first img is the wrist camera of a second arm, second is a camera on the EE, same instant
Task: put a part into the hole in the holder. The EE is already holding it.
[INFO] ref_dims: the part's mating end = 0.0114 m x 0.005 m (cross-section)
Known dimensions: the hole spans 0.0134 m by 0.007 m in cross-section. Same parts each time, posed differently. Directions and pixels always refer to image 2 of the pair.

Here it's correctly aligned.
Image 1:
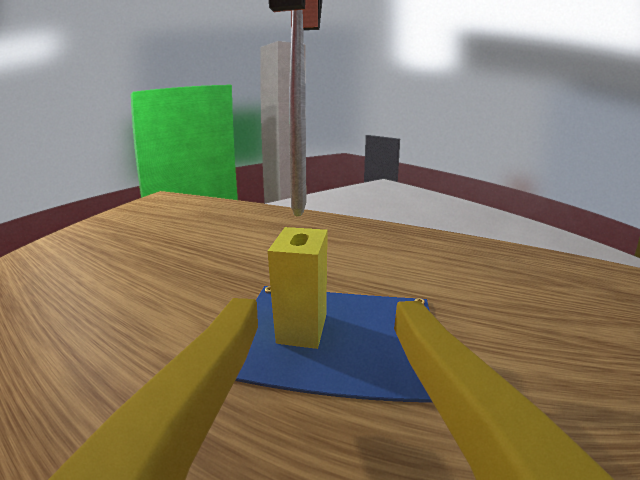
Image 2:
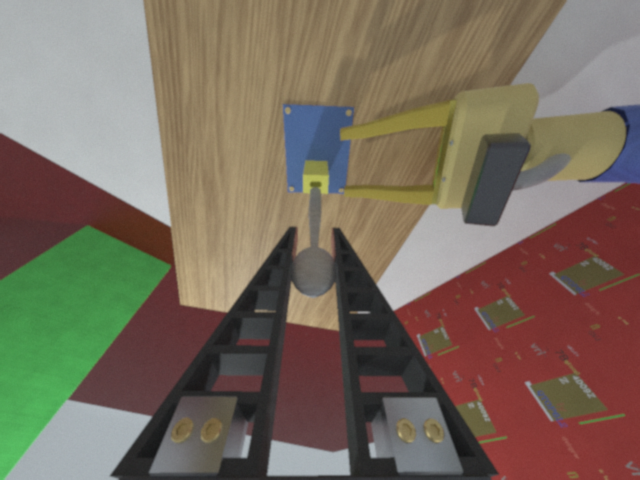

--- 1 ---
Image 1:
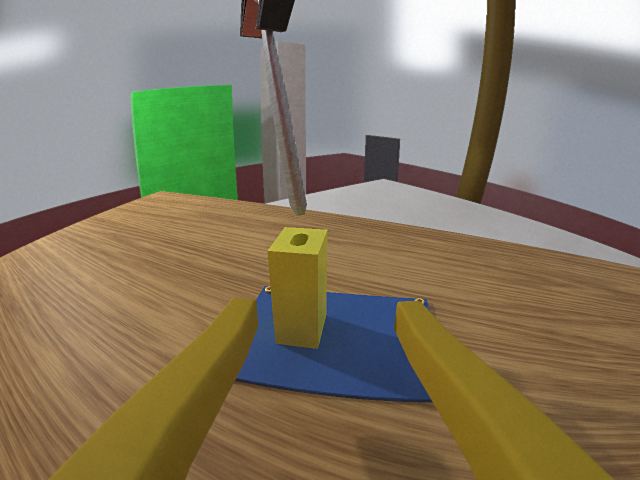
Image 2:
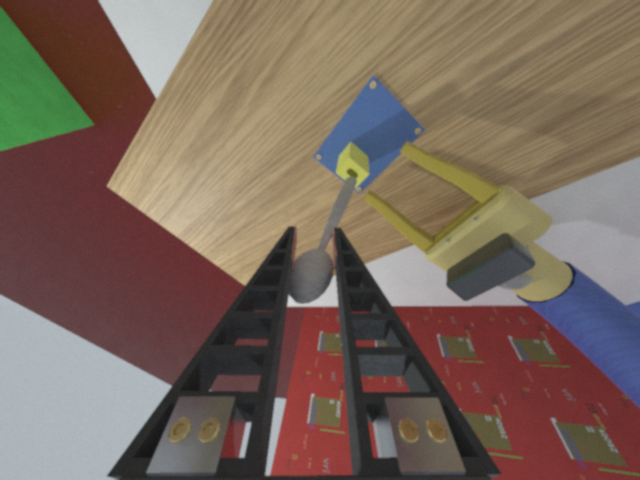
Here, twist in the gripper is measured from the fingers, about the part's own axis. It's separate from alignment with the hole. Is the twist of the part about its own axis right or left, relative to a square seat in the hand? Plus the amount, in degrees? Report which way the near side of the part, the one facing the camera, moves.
2 degrees left
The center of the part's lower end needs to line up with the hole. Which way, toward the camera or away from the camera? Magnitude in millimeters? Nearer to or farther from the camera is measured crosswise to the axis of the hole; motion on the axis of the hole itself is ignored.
0.3 mm away
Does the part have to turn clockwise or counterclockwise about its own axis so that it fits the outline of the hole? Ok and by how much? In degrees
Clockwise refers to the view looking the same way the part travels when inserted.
35 degrees clockwise
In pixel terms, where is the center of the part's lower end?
(352, 178)
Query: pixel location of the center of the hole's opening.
(352, 173)
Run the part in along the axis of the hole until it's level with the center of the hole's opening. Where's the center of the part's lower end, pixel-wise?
(352, 173)
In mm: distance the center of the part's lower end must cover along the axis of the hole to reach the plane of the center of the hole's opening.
11.6 mm

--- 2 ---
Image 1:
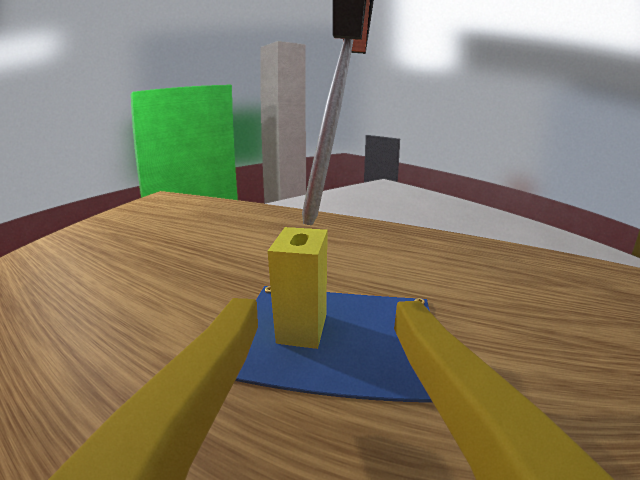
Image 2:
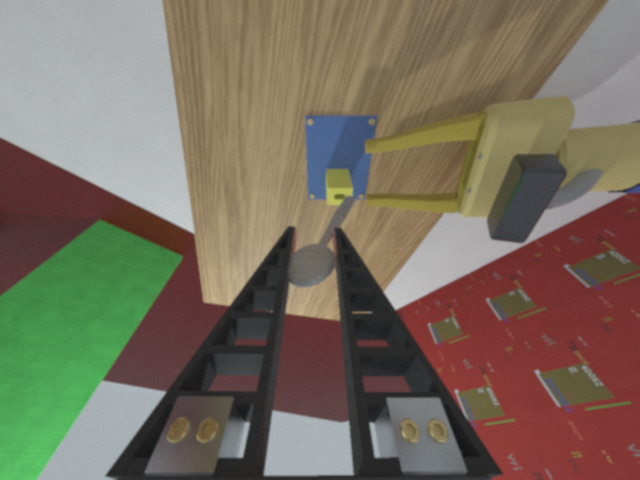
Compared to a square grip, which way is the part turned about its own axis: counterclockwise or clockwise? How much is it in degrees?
2 degrees clockwise
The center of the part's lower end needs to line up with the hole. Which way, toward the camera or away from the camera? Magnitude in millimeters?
3.2 mm away
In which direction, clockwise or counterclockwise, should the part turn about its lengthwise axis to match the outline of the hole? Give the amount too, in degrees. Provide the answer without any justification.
2 degrees counterclockwise
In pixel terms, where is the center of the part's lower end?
(351, 197)
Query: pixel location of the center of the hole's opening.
(339, 196)
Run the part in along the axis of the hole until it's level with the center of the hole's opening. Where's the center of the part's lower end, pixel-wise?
(350, 191)
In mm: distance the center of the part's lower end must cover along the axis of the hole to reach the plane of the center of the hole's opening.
11.3 mm

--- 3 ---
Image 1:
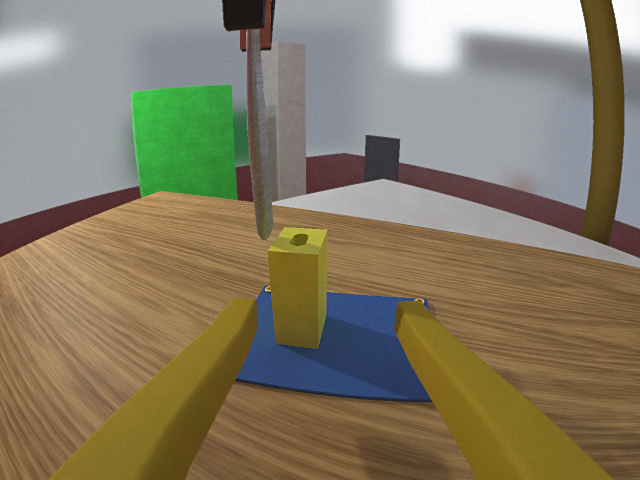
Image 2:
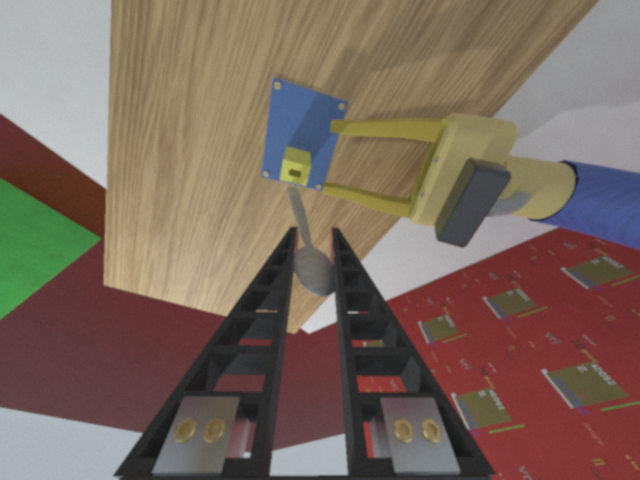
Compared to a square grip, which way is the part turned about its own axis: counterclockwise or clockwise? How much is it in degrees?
17 degrees clockwise
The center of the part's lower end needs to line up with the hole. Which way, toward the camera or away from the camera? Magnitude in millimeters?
15.1 mm toward
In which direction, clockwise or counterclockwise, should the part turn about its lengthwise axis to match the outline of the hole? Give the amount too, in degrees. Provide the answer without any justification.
3 degrees counterclockwise
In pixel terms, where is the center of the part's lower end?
(292, 187)
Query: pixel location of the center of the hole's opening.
(295, 173)
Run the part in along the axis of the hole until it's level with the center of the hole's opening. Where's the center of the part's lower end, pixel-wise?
(292, 187)
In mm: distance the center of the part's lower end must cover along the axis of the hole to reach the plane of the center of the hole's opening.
0.9 mm

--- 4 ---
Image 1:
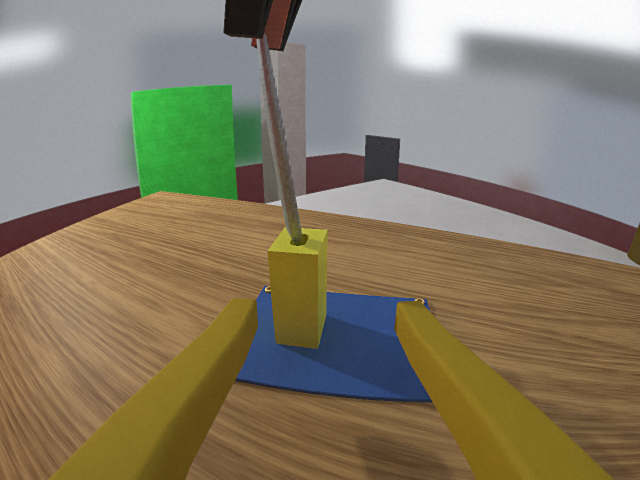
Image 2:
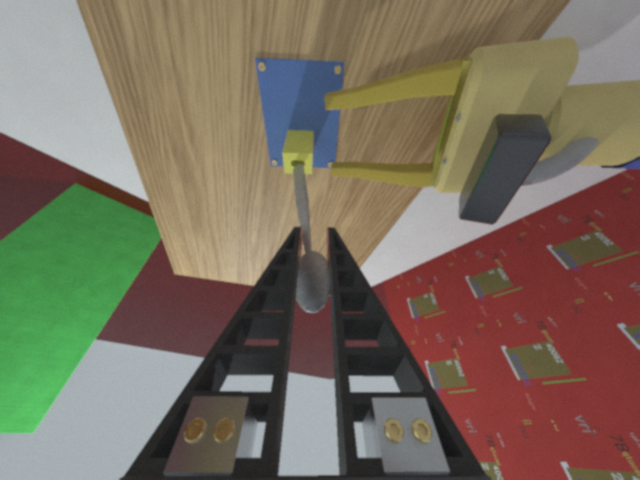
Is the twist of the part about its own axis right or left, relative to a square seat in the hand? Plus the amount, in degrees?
29 degrees left
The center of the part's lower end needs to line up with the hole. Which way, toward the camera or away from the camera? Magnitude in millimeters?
1.9 mm toward
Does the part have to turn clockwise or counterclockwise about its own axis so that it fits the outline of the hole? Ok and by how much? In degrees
30 degrees clockwise
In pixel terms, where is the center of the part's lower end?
(298, 165)
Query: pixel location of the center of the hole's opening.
(297, 163)
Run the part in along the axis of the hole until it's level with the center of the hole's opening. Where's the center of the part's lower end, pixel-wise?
(298, 165)
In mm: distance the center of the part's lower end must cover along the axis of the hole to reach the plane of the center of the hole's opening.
0.5 mm
